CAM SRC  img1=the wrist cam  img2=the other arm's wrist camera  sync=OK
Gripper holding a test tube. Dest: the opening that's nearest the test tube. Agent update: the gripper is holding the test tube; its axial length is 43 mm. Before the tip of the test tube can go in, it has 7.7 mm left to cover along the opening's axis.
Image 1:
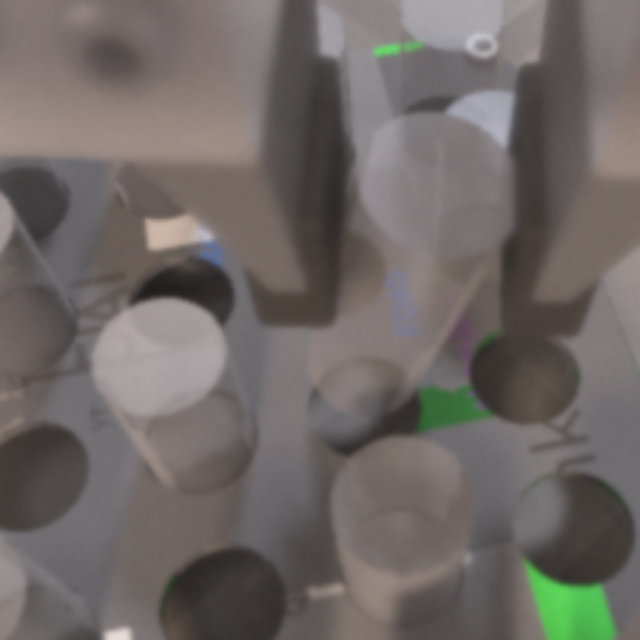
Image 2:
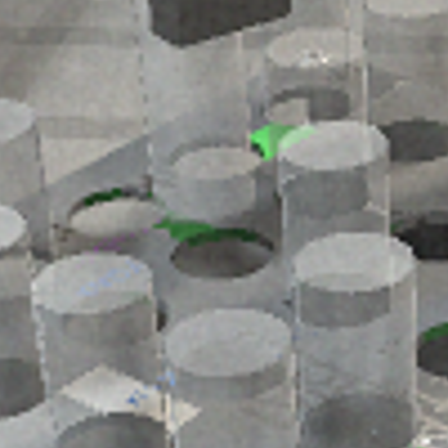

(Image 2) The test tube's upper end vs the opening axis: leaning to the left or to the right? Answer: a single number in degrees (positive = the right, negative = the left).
-1
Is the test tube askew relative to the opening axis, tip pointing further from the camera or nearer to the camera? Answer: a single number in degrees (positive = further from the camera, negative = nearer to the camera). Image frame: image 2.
-12
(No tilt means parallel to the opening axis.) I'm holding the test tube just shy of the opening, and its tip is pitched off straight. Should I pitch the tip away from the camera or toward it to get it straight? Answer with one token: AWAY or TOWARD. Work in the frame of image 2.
AWAY
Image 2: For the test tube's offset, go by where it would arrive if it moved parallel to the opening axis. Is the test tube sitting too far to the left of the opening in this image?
Yes
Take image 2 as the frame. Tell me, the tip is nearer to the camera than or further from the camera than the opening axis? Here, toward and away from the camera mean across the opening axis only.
nearer
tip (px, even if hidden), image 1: [363, 365]
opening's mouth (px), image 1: [365, 406]
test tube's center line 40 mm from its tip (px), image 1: [433, 201]
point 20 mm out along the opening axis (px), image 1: [360, 333]
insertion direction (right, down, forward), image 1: [0.00, 0.47, 0.88]
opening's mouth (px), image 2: [223, 253]
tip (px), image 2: [206, 211]
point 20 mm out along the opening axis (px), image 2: [212, 127]
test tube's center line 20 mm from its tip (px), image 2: [192, 71]
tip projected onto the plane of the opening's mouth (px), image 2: [210, 258]
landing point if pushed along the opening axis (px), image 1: [365, 391]
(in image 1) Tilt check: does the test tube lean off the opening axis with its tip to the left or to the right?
left
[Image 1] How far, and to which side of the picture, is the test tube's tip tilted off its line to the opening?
10° to the left
